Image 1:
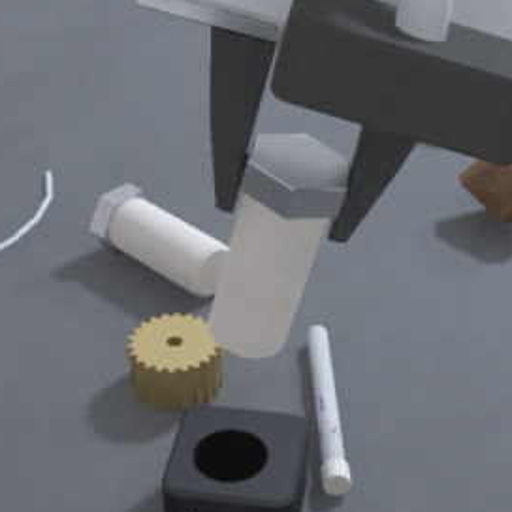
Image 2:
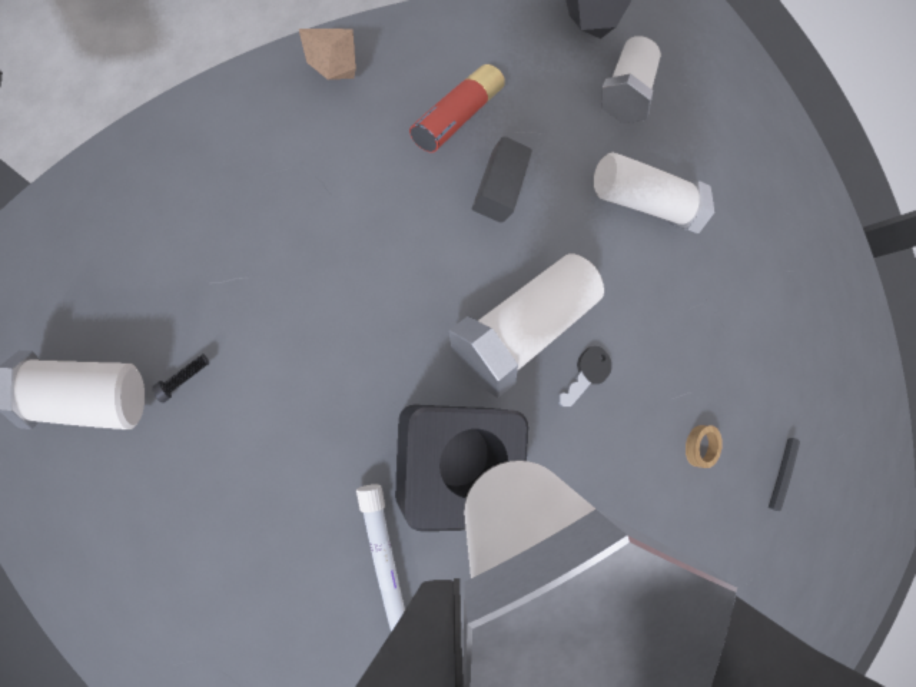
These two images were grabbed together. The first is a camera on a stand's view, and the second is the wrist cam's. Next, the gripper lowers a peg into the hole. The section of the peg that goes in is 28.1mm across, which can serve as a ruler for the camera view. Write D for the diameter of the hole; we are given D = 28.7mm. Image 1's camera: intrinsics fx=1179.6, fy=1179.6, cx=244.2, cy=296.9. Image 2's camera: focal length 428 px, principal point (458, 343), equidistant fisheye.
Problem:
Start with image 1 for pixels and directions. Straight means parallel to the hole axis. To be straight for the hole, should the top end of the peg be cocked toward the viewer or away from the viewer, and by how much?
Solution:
Away from the viewer, 1.5°
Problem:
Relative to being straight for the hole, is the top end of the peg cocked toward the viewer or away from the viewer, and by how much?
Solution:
Toward the viewer, 1.5°
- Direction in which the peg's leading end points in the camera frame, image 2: [-0.01, 0.10, 1.00]
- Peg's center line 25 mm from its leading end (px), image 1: (262, 280)
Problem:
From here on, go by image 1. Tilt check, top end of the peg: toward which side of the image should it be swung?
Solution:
Left
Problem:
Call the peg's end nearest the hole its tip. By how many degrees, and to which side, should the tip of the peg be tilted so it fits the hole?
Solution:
14.6° to the right
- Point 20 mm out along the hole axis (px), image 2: (492, 473)
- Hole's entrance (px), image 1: (230, 455)
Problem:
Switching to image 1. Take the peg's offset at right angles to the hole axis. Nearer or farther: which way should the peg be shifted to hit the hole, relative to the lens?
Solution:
Nearer
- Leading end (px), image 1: (245, 335)
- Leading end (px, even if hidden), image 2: (516, 509)
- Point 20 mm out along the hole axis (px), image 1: (229, 416)
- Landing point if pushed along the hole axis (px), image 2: (459, 473)
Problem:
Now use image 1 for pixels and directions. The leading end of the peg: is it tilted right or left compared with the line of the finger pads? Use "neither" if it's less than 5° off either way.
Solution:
neither
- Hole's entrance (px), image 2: (474, 464)
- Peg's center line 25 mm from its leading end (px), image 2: (533, 541)
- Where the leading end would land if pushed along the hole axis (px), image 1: (247, 450)
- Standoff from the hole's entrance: 56.3 mm
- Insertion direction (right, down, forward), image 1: [0.02, 0.80, 0.60]
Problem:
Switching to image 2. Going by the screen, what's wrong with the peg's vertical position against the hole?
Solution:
It's low
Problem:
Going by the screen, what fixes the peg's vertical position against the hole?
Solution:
Bring it higher
